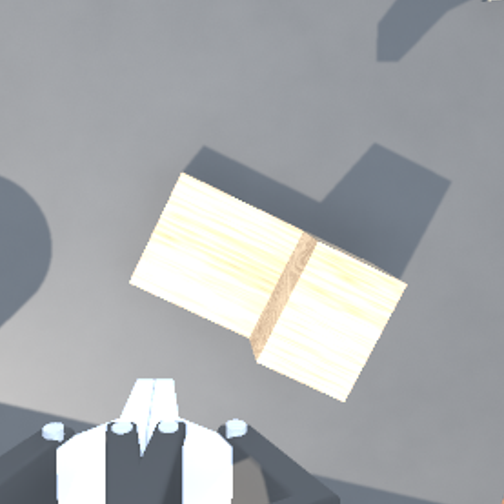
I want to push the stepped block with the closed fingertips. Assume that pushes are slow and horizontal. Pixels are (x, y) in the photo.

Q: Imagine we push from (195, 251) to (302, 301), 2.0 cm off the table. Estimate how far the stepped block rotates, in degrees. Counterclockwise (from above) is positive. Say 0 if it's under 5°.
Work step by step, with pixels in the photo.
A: In the photo, it goes mostly right.
The center of mass is at (286, 291).
The push's line passes through the center of mass.
Pushing right, through the center of mass, slides it with almost no turn.
Answer: 0
